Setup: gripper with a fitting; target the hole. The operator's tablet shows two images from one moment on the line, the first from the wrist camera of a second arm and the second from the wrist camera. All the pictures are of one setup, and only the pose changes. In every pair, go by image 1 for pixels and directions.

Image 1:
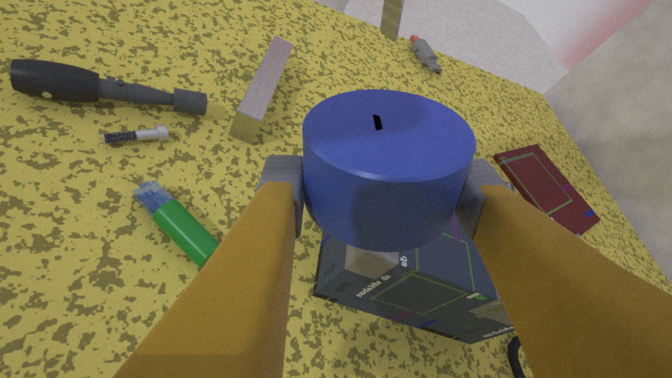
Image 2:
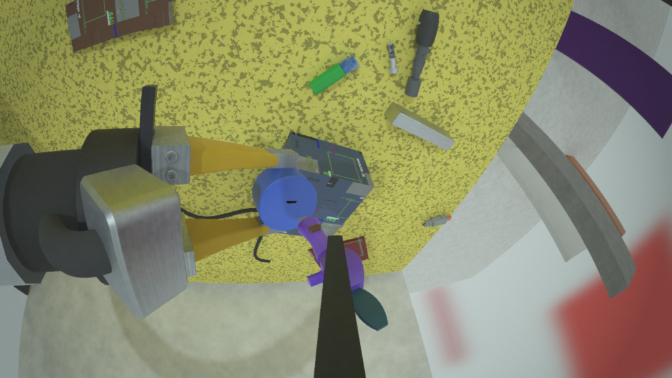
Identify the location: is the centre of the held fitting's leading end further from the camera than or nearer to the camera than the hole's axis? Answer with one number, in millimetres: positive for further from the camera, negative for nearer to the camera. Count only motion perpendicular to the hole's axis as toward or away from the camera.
0.1
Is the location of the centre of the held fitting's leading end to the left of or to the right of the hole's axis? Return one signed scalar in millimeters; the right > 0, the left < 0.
0.0
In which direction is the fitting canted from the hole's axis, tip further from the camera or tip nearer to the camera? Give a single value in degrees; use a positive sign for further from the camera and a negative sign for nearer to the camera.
-0.4
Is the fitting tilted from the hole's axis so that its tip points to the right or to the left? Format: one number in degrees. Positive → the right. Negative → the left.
-2.0
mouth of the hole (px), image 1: (377, 122)
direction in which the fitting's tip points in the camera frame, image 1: [-0.07, 0.76, 0.65]

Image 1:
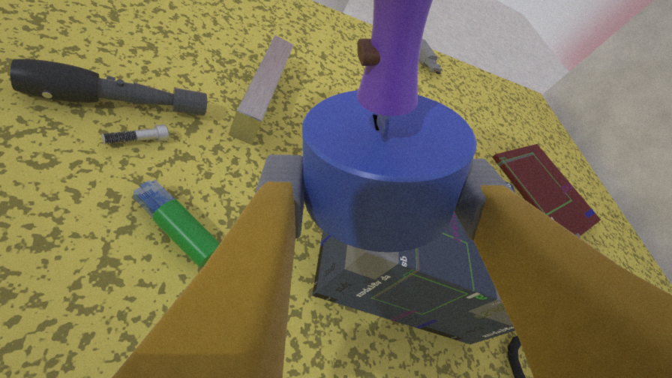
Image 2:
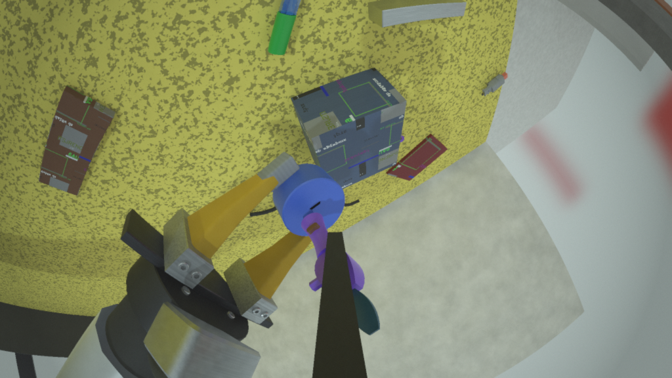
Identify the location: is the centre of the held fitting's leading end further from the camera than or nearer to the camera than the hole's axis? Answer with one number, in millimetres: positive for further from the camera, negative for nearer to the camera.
-5.4
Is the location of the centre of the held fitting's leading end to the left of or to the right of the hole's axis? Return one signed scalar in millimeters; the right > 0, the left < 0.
1.1
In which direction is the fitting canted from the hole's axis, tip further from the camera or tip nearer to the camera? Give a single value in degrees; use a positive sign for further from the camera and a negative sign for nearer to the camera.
4.3
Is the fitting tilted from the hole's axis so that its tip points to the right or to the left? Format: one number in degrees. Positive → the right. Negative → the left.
-0.6
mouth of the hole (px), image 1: (377, 122)
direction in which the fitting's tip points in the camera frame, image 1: [-0.04, 0.71, 0.71]

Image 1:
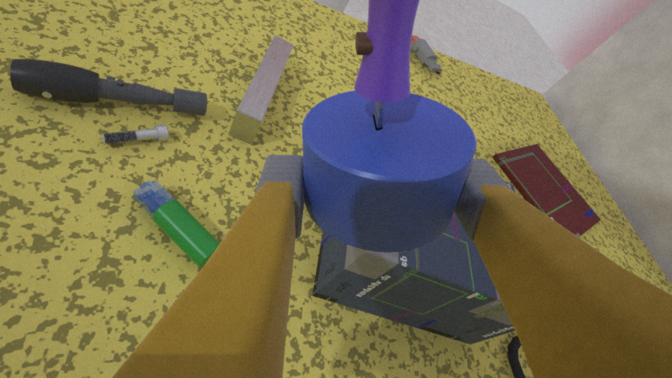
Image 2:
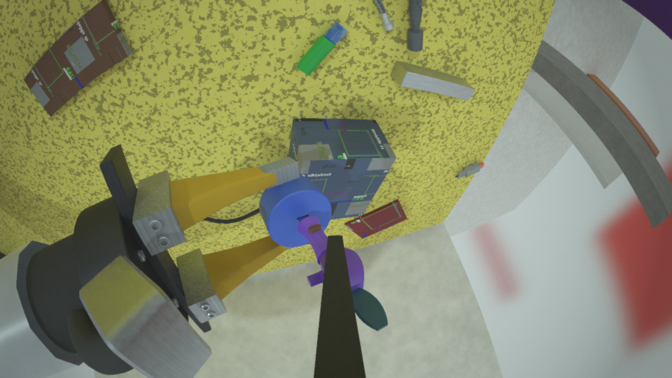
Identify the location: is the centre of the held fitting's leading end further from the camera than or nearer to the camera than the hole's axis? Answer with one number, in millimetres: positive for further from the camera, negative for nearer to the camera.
0.0
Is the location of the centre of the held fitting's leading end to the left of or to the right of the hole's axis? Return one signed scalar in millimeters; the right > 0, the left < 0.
0.0
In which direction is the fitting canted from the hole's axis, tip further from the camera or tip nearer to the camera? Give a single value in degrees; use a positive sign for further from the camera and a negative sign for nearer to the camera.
0.0
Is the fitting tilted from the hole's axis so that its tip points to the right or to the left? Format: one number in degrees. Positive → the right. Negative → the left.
0.0
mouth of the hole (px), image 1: (377, 122)
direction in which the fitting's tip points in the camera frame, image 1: [-0.04, 0.76, 0.65]

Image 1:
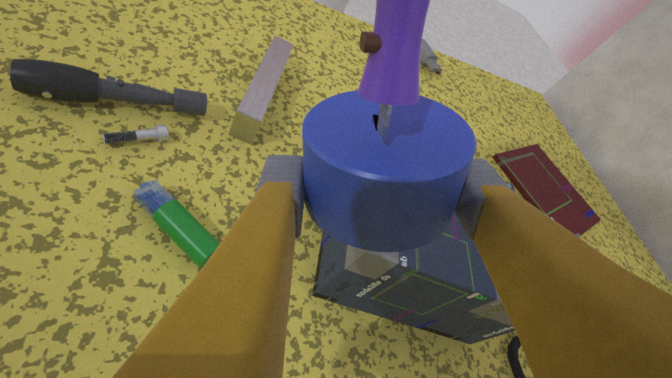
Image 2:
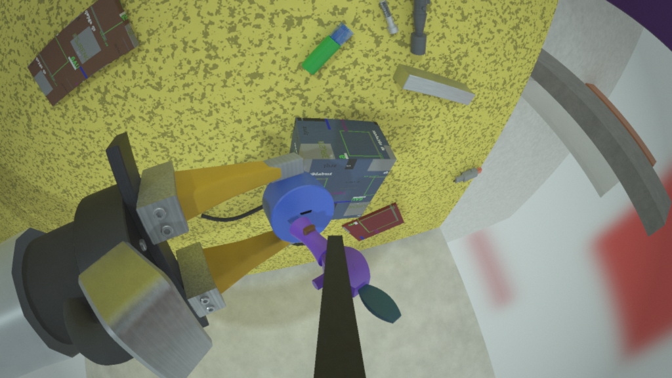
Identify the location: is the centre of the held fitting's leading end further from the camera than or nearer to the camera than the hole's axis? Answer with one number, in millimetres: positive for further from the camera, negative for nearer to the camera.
-8.2
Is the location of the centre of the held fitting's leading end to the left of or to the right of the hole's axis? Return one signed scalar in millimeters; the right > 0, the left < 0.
1.2
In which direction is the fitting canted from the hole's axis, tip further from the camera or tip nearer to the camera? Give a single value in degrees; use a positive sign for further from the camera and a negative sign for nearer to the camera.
-10.9
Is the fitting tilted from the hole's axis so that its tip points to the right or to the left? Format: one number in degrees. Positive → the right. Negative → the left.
-0.8
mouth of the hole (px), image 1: (377, 122)
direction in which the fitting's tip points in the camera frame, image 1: [-0.08, 0.86, 0.50]
